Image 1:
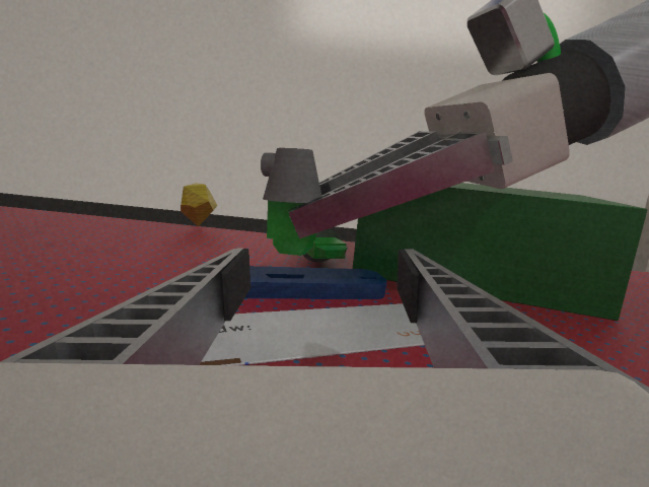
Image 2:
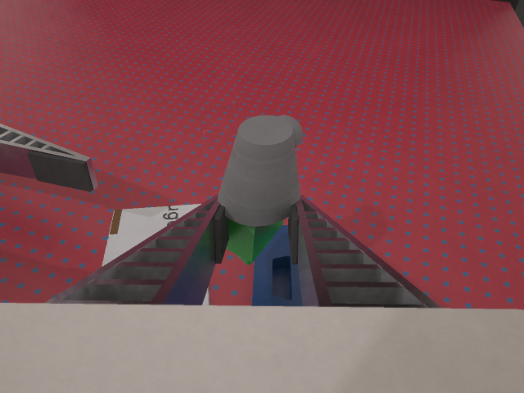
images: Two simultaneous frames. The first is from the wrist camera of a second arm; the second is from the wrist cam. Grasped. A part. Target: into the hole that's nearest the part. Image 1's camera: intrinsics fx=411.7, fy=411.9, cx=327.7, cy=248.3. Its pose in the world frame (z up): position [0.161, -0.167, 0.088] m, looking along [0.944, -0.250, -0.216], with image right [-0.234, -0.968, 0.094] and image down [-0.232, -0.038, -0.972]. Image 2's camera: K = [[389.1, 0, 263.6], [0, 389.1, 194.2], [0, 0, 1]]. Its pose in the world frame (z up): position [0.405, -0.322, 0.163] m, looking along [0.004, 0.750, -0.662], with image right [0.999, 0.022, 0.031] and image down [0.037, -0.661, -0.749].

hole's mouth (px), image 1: (285, 276)
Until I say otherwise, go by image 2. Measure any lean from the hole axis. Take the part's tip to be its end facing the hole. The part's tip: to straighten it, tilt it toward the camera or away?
Away, by 1.9°.
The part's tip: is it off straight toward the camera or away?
Toward, by 1.9°.
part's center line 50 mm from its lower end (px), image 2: (263, 158)
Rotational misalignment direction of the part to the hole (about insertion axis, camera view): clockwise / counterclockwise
clockwise
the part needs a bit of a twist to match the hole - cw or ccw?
ccw
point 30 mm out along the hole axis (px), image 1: (289, 230)
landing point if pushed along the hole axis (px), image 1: (288, 282)
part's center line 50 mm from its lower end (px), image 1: (294, 170)
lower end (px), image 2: (254, 250)
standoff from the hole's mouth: 18 mm
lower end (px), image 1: (291, 253)
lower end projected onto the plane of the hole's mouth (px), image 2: (254, 275)
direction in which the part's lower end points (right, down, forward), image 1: [-0.05, 0.98, 0.18]
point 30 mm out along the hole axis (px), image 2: (285, 233)
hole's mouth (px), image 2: (281, 276)
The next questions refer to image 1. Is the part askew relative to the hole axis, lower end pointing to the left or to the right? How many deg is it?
right, 2.2°
